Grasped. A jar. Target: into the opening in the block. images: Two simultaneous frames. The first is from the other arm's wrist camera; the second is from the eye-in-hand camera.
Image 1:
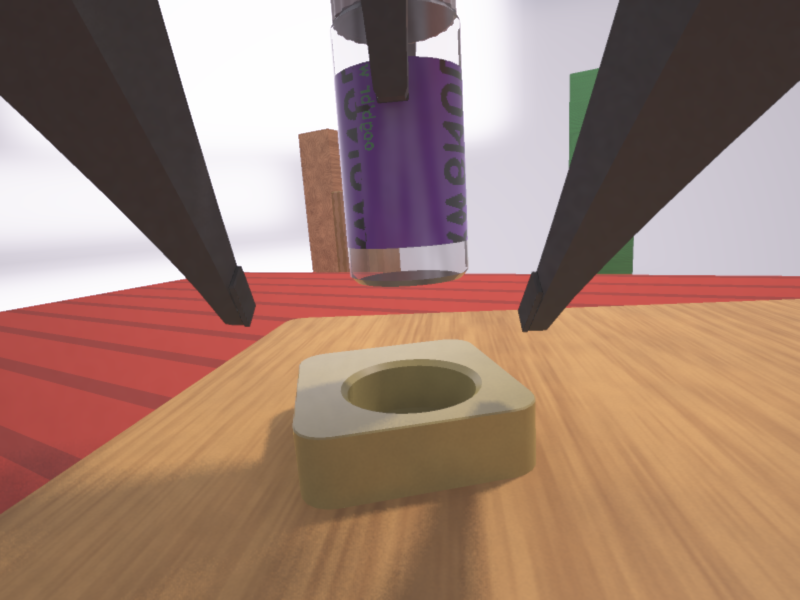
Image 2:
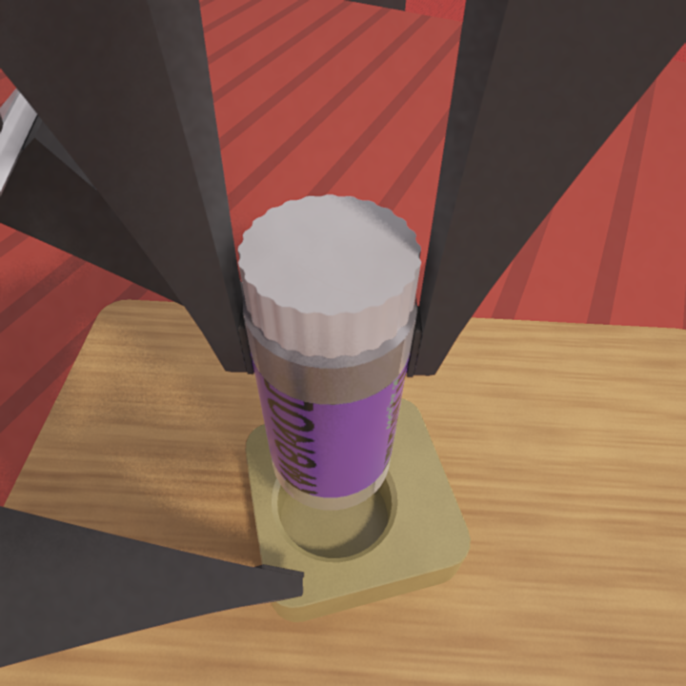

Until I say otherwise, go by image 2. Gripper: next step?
It's lined up and straight, so guide it straight in.
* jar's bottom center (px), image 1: [409, 277]
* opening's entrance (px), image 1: [410, 382]
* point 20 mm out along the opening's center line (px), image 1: [407, 325]
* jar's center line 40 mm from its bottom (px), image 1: [401, 146]
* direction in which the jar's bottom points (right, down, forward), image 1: [0.06, 0.98, 0.20]
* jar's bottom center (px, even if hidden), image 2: [331, 456]
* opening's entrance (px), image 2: [334, 497]
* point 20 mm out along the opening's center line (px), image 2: [335, 473]
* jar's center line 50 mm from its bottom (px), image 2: [330, 360]
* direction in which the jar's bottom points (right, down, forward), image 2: [-0.01, 0.64, 0.77]
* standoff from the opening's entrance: 3.59 cm
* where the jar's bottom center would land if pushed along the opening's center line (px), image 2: [331, 501]
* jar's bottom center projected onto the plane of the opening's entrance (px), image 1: [416, 383]
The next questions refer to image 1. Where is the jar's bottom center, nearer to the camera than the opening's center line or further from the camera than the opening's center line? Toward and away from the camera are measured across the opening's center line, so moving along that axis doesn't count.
nearer
